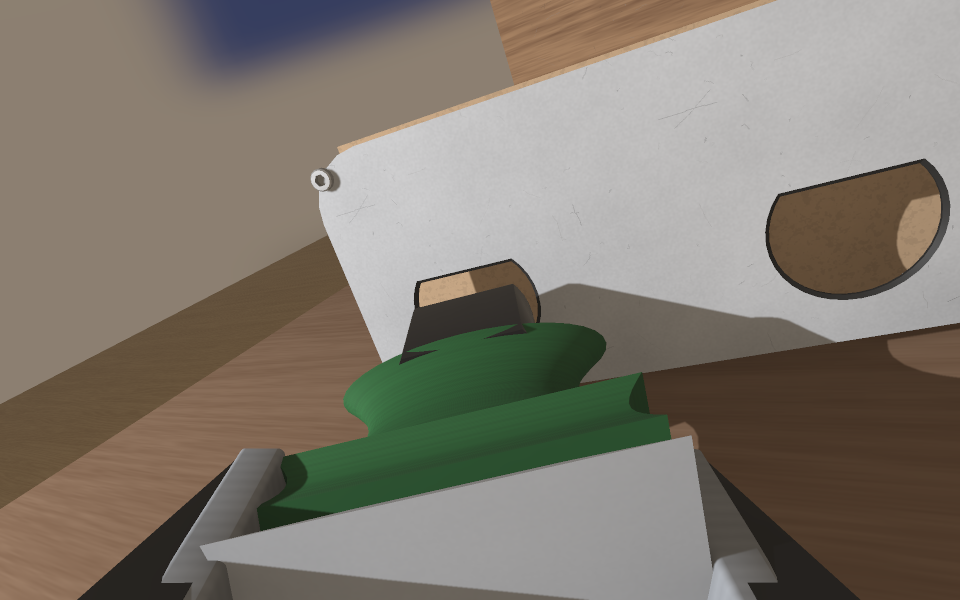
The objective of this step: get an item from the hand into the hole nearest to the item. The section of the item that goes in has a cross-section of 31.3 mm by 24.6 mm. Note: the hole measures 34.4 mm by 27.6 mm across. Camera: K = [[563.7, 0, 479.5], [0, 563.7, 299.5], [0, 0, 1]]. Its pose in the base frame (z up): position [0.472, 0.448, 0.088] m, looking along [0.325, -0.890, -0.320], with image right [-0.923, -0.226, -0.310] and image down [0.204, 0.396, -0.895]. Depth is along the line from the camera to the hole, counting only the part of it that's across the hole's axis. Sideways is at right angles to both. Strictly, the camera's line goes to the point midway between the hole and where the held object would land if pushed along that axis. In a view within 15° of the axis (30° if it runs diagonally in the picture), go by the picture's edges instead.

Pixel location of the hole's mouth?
(475, 307)
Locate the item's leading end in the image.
(472, 325)
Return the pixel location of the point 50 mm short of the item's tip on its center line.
(472, 440)
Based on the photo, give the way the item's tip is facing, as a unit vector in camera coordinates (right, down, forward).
[-0.01, -0.36, 0.93]
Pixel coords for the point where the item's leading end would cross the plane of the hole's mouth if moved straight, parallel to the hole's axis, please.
(483, 305)
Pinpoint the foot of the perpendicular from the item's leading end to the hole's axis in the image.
(464, 327)
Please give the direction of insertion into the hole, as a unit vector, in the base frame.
[0.00, -1.00, 0.00]
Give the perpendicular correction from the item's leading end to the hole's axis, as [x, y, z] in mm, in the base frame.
[2.3, 0.0, 0.0]
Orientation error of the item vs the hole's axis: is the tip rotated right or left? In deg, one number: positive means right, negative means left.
-11
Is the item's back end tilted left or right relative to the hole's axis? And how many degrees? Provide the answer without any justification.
right, 11°
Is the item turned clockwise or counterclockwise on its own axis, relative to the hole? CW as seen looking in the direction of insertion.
clockwise
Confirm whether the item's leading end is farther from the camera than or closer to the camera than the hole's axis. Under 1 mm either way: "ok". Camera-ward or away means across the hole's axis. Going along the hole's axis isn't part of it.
closer
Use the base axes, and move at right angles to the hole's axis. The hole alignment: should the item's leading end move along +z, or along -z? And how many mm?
0.0 mm
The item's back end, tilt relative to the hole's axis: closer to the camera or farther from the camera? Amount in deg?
closer, 9°
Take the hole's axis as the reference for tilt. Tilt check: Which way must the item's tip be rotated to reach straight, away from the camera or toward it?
The tip must be rotated 9° toward the camera.
